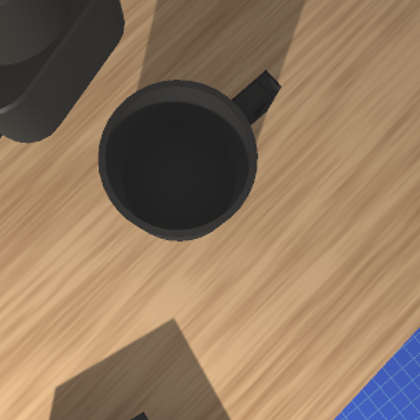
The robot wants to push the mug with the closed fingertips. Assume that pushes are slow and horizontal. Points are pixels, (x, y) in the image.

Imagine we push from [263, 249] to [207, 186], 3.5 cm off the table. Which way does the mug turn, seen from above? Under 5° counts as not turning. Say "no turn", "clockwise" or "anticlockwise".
no turn
